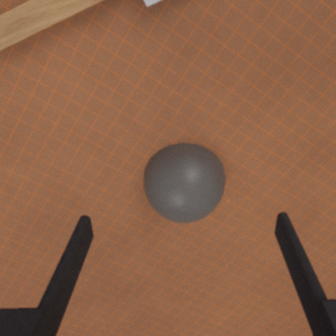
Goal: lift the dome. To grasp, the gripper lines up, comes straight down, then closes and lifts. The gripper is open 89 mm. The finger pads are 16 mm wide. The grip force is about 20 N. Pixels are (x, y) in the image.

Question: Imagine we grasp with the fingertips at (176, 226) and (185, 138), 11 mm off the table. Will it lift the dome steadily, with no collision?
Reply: Yes
